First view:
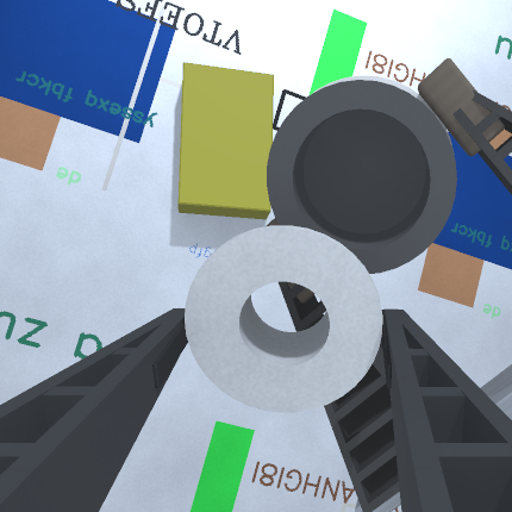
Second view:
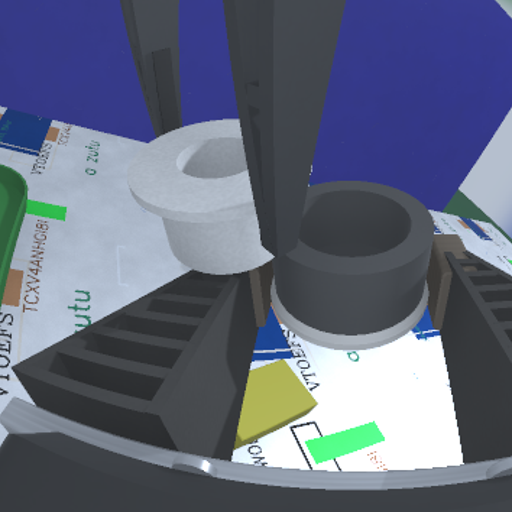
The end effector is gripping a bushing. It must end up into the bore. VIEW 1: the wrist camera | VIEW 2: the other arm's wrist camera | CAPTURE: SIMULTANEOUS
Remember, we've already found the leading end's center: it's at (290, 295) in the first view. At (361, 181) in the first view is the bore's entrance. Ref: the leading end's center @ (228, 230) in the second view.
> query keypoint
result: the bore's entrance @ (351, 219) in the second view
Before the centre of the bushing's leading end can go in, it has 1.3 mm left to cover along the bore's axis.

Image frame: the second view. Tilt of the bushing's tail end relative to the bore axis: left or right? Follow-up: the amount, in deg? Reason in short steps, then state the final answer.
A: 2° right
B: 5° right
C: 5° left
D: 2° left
Leading end at (228, 230)
10 mm back along its center line: (223, 192)
If it were straight, that would be at (222, 190)
The difference has a component of 1.4 px right
At about 4.66 px/mm, that's 1.4 / 4.66 = 0.3 mm
Its tail end leans asin(0.3 / 10) = 2° that way, so its leading end points left
So: A
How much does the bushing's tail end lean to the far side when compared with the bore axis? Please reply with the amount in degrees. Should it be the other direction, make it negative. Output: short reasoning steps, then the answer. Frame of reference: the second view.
If it were straight, the bushing would be seen about 56° from end-on
It's seen about 52° from end-on
Its tail end leans 56 - 52 = 4° to the near side, so its leading end points to the far side
So: -4
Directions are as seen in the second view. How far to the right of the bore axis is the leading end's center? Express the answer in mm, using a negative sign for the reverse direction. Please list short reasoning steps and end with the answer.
Leading end at (228, 230), bore at (351, 219)
Gap along the axis ≈ 1.3 mm
Pushed straight in, it lands at (229, 234)
Its miss has a component of 123.7 px left
Scale that way ≈ 4.4 px/mm
Offset = 123.7 / 4.4 = 28.1 mm
So: -28.1
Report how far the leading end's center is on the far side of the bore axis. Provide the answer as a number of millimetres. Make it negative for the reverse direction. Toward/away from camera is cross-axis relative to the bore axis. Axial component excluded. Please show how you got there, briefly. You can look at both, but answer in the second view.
Leading end at (228, 230), bore at (351, 219)
Gap along the axis ≈ 1.3 mm
Pushed straight in, it lands at (229, 234)
Its miss has a component of 7.2 px to the near side
Scale that way ≈ 2.49 px/mm
Offset = 7.2 / 2.49 = 2.9 mm
So: -2.9
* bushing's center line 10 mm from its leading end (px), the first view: (287, 310)
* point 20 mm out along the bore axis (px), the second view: (353, 139)
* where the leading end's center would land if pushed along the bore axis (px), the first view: (291, 293)
